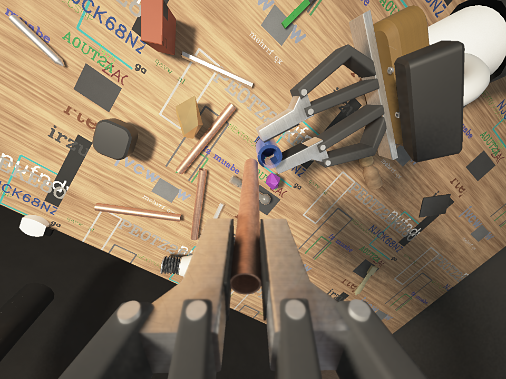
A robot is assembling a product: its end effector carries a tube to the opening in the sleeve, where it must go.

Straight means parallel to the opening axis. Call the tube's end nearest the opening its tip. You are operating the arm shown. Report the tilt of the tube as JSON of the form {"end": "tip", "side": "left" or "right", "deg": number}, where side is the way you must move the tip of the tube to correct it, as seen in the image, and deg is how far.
{"end": "tip", "side": "left", "deg": 3}
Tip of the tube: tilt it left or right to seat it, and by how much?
Left by 3°
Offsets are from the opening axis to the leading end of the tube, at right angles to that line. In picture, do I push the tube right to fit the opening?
Yes
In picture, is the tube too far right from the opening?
No
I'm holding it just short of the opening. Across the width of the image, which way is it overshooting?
To the left.
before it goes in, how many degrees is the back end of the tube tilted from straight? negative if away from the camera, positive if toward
-2°
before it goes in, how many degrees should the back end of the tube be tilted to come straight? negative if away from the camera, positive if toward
+2°
